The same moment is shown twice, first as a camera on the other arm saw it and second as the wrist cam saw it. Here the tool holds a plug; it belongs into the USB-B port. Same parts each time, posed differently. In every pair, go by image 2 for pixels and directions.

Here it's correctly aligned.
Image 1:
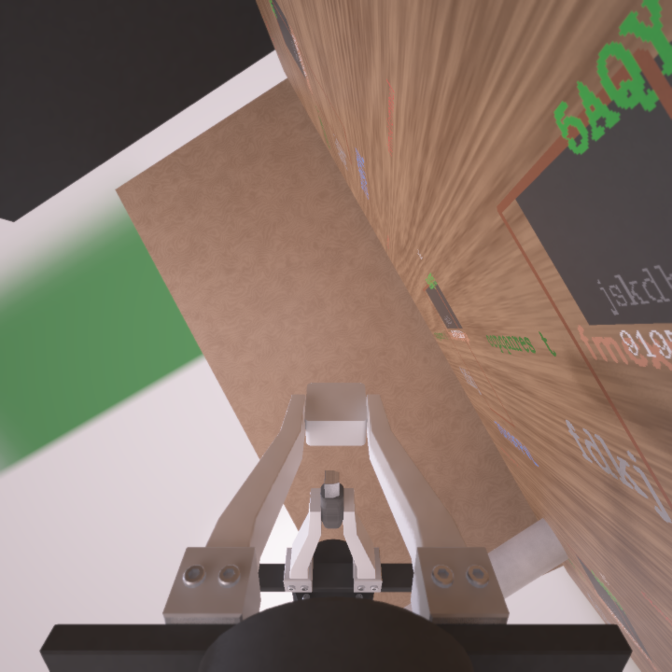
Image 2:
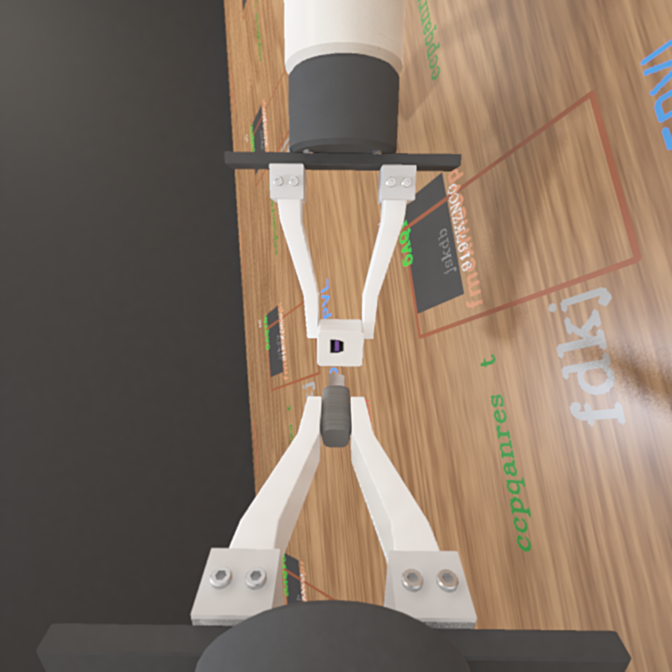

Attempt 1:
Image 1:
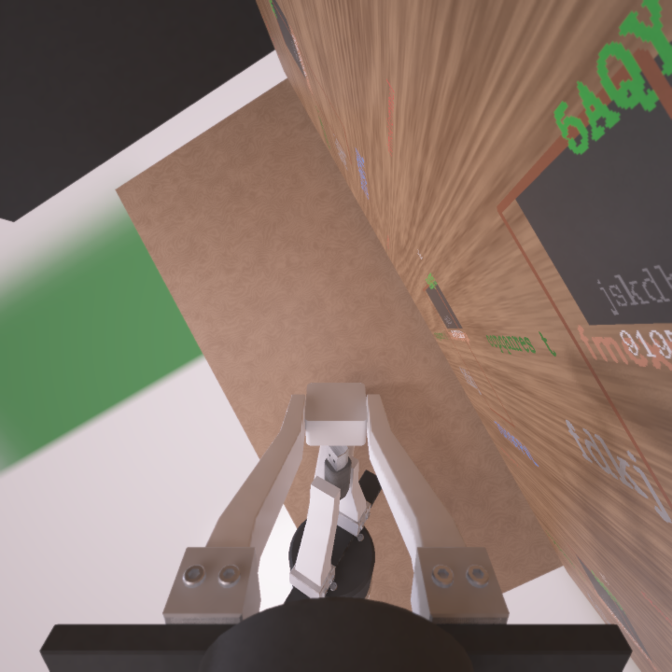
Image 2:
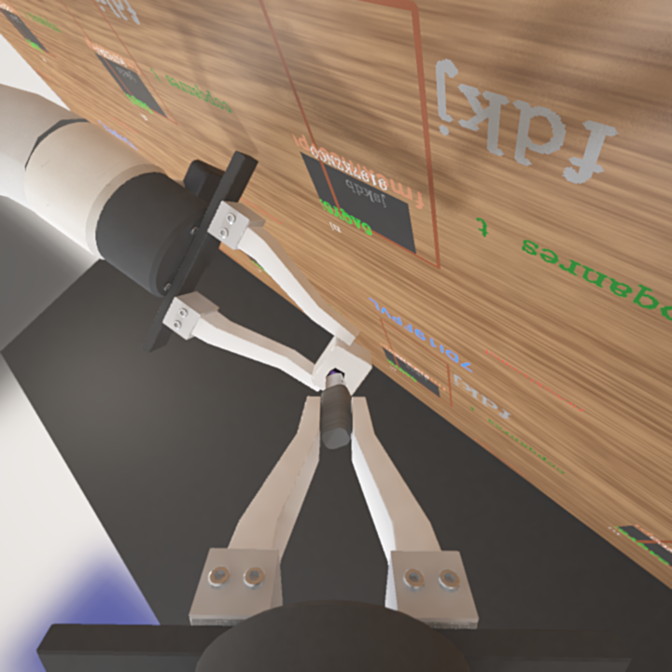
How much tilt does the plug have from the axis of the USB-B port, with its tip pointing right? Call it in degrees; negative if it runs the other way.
-3

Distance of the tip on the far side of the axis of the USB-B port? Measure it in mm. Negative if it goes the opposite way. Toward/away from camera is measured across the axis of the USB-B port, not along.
-3.4

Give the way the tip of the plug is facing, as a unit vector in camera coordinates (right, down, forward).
[0.01, -0.42, 0.91]

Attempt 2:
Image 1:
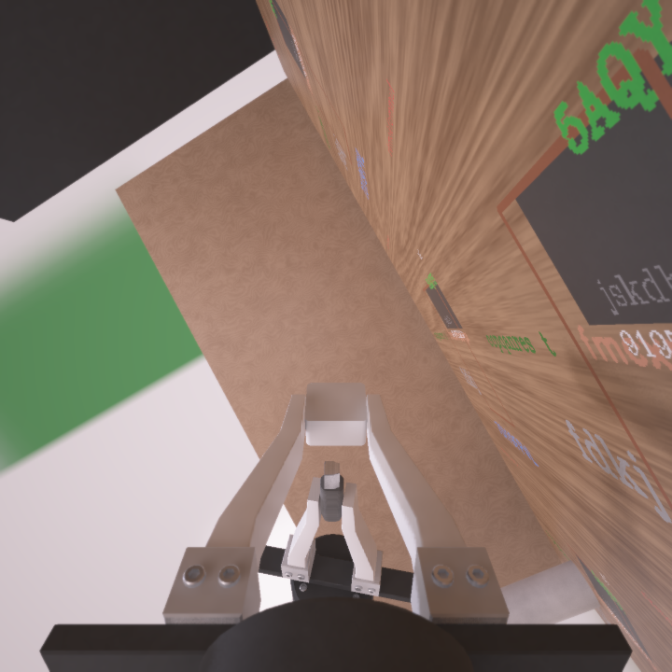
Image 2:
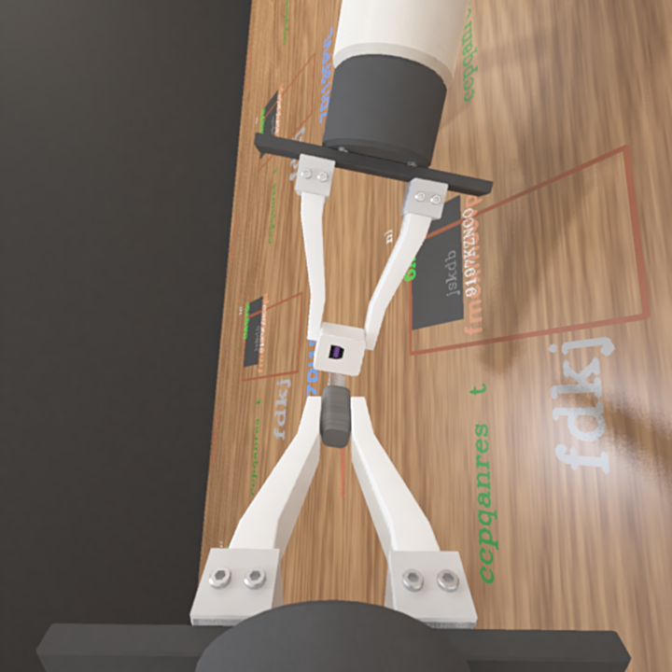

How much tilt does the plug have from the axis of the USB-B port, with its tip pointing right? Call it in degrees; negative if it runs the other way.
0

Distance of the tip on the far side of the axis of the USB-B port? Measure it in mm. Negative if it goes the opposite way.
0.0

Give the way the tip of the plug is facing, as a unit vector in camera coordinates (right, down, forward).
[0.01, -0.42, 0.91]

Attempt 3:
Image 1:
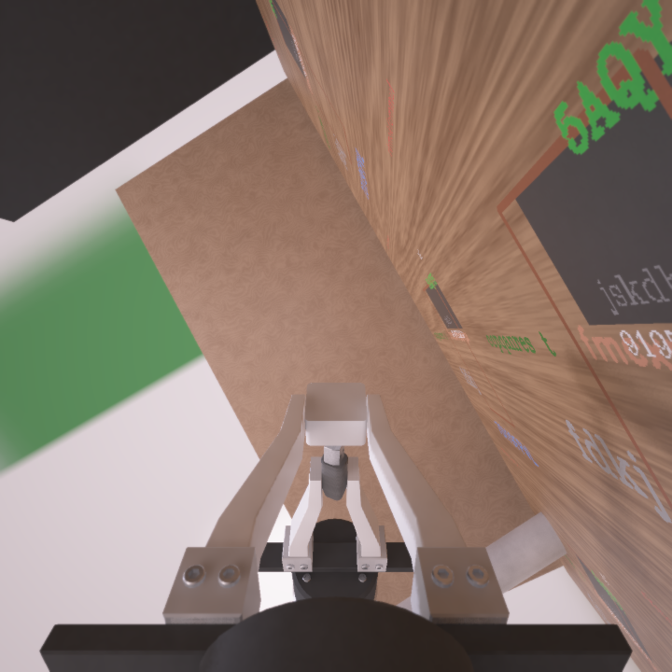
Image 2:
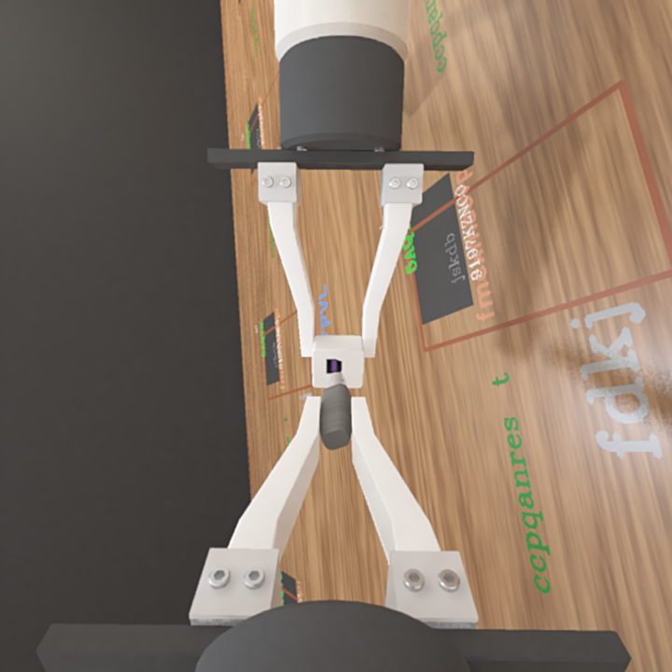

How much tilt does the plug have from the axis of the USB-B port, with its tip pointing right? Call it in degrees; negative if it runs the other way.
0

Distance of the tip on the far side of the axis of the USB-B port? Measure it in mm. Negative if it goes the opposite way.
+0.8

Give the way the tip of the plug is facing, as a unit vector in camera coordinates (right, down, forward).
[0.01, -0.45, 0.89]
